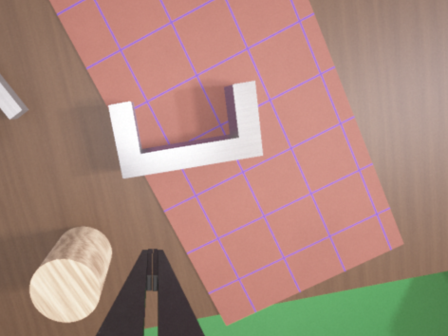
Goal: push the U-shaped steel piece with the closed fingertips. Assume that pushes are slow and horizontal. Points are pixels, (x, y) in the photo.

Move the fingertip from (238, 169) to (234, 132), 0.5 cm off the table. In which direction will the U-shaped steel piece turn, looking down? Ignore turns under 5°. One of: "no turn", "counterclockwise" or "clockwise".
counterclockwise
